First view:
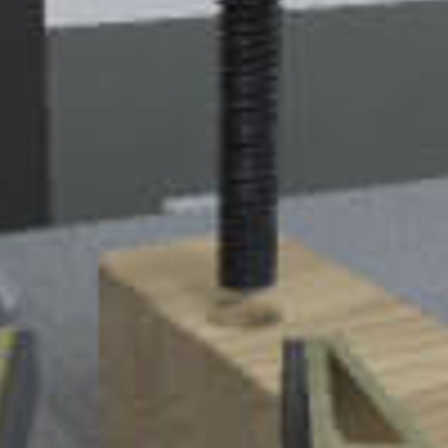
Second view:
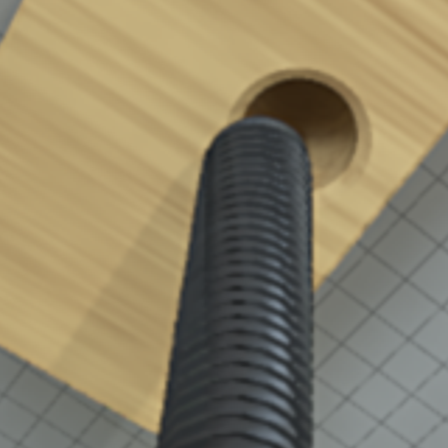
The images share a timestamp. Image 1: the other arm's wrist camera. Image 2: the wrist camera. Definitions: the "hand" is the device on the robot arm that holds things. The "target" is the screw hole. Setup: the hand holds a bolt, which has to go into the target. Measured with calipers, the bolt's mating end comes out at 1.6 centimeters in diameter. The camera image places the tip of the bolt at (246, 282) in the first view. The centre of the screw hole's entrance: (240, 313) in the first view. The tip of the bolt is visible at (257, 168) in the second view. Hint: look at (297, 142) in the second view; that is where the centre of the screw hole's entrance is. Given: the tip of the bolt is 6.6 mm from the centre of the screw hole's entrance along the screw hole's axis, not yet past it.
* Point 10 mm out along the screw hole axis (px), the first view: (241, 277)
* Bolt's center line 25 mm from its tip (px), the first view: (247, 188)
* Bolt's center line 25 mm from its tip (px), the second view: (250, 251)
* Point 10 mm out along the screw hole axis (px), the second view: (294, 171)
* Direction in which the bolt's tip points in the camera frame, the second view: [0.07, -0.63, 0.77]
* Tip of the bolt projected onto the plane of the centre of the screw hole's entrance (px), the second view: (260, 149)
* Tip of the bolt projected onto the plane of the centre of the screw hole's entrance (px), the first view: (245, 306)

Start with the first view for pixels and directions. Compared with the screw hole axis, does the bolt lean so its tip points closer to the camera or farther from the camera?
Farther

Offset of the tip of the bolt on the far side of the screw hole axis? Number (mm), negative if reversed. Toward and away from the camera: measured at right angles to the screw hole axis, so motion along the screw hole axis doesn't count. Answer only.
5.4

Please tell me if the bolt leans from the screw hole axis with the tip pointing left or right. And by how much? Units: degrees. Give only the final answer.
1.1 deg right

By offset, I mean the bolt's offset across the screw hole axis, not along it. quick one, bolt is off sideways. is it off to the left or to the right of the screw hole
to the right

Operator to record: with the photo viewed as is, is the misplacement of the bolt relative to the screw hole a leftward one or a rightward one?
Rightward

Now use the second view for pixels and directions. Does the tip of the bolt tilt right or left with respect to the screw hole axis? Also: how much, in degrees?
2.5 deg left

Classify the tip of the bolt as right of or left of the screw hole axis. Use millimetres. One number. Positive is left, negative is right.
5.2

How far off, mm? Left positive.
5.2 mm
